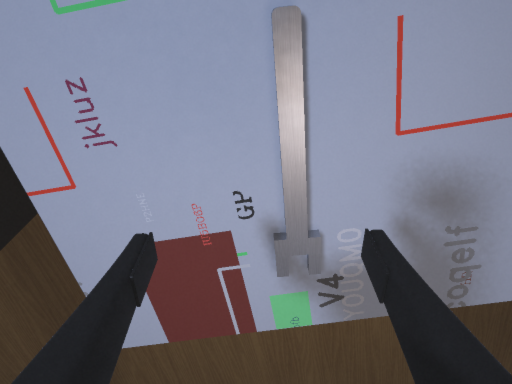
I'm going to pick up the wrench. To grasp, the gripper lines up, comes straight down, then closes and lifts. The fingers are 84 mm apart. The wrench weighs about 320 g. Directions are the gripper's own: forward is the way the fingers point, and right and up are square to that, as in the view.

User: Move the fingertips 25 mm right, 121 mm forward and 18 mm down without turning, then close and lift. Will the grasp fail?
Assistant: No.

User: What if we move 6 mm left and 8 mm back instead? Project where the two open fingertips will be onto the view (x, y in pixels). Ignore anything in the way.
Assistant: (135, 258) and (353, 254)

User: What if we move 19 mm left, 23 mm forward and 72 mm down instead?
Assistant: (152, 321) and (301, 319)
